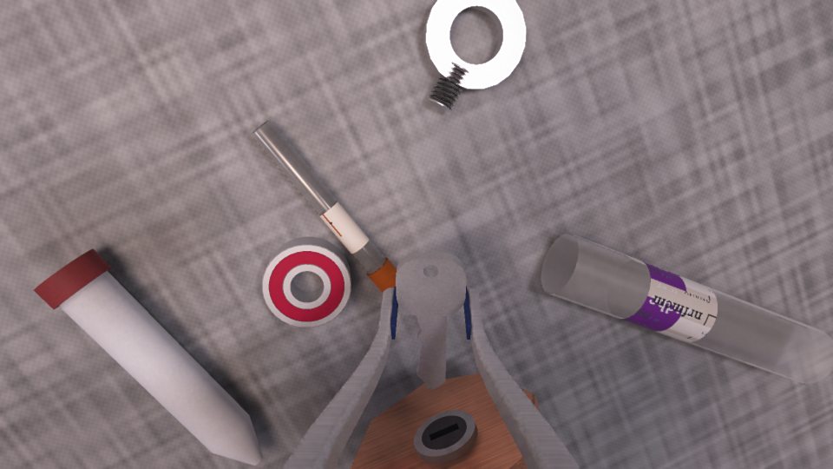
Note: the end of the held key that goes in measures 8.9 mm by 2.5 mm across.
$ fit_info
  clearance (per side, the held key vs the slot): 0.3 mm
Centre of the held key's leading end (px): (430, 385)
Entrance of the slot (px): (444, 431)
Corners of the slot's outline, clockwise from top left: (429, 434), (456, 423), (459, 428), (430, 440)
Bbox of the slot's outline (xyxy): [429, 423, 459, 440]
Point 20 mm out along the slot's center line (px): (422, 378)
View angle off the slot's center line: 54°
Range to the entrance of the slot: 17.0 cm
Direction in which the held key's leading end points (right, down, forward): [0.01, 0.87, 0.50]
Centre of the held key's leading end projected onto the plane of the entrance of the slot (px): (446, 424)
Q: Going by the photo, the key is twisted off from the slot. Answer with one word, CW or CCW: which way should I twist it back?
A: CCW
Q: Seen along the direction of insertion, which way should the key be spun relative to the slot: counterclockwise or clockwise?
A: It should be spun counterclockwise.
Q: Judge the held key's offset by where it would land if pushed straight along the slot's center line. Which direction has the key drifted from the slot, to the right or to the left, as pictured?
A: It has drifted to the right.
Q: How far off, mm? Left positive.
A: -1.7 mm
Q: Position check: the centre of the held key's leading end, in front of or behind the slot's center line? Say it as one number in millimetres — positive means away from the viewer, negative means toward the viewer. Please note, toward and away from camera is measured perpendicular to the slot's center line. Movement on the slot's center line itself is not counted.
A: 2.7
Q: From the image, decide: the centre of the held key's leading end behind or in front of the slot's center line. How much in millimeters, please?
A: 2.7 mm behind
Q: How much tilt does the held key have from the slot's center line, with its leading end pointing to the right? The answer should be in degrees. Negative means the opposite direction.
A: -16
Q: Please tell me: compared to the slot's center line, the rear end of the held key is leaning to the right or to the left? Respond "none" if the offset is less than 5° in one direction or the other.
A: Right
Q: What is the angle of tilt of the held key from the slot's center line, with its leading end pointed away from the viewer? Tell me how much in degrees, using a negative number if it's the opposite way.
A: 18
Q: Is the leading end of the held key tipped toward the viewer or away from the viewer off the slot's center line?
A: Away
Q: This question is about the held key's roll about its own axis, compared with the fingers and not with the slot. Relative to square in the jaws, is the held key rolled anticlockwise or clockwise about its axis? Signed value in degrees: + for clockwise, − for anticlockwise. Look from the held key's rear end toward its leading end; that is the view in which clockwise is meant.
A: 0
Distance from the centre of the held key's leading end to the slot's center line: 3.2 mm
